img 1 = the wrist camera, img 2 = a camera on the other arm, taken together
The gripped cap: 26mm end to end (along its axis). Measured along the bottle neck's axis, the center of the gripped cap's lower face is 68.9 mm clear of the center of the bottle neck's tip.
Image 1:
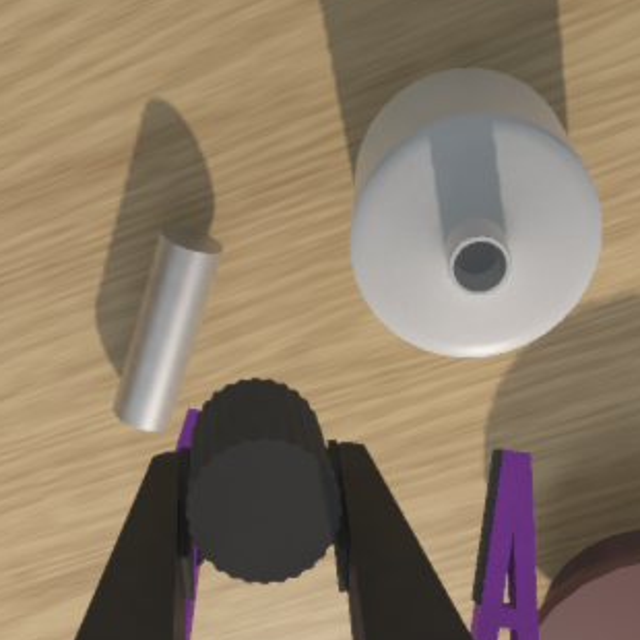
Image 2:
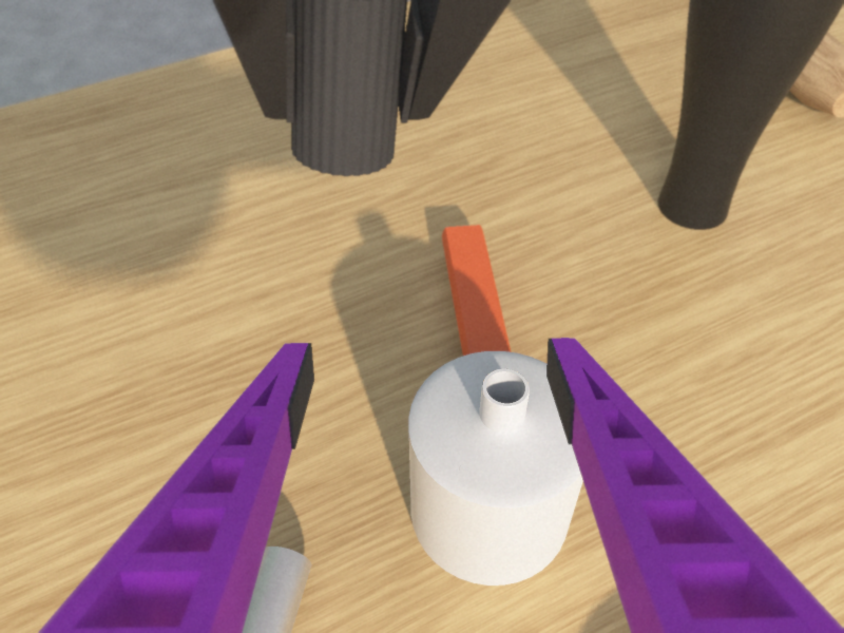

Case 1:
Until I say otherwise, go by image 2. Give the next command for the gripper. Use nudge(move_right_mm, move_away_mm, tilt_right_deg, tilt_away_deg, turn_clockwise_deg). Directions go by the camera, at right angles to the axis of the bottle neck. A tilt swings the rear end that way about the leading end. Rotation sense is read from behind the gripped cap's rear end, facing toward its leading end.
nudge(31.0, 4.8, -6, -10, 0)
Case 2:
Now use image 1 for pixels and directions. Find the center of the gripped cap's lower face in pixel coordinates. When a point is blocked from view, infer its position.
x=256, y=441
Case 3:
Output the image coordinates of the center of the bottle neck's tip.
x=479, y=267
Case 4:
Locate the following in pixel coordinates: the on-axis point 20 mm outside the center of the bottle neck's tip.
x=488, y=307
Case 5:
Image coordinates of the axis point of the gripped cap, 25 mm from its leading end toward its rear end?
x=263, y=510
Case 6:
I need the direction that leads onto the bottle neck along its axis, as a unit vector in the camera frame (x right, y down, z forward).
[0.10, -0.49, 0.86]
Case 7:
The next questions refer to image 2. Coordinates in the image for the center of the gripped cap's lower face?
x=343, y=150
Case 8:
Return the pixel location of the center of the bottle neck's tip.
x=505, y=387
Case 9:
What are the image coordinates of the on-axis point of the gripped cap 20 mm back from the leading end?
x=348, y=22
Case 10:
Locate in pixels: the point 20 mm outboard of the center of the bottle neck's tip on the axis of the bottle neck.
x=513, y=330
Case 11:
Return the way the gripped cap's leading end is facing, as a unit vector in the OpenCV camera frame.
[-0.10, 0.77, 0.63]
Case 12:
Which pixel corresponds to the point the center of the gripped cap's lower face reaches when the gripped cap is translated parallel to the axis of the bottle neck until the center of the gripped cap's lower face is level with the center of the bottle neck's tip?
x=367, y=401
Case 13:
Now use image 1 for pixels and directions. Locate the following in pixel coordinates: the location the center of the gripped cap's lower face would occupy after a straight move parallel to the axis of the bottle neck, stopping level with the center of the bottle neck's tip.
x=293, y=266
